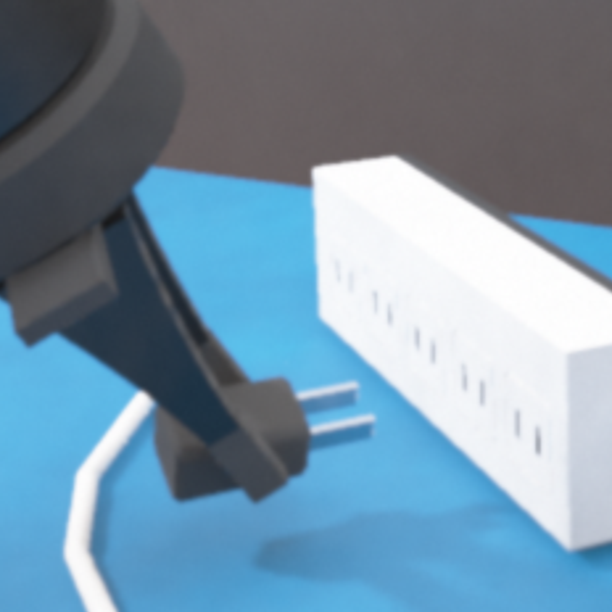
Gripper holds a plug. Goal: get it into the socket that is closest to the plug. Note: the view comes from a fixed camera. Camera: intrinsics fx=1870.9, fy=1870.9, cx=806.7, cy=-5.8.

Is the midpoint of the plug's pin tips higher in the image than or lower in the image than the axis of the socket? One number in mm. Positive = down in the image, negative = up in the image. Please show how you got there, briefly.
Tip at (364, 410), socket at (473, 385)
Gap along the axis ≈ 29.7 mm
Pushed straight in, it lands at (475, 387)
Its miss has a component of 2.3 px down in the image
Scale that way ≈ 3.88 px/mm
Offset = 2.3 / 3.88 = 0.6 mm
Answer: +0.6

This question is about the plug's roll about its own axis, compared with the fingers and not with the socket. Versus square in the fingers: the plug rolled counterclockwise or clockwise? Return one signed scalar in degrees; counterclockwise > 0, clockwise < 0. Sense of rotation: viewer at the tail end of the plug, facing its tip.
-4

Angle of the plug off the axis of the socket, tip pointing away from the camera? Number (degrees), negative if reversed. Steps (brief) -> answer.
If it were straight, the plug would be seen about 74° from end-on
It's seen about 73° from end-on
Its tail end leans 74 - 73 = 1° toward the camera, so its tip points away from the camera
Answer: +1

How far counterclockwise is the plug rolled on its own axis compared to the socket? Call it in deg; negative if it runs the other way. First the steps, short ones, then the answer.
Across its tip, its midline runs from (363, 419) to (365, 400)
Matched to the socket, that would run from (365, 421) to (364, 398)
So it's rolled about 22° clockwise
Answer: -22
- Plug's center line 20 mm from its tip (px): (286, 426)
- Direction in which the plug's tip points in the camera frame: [0.85, -0.09, 0.52]
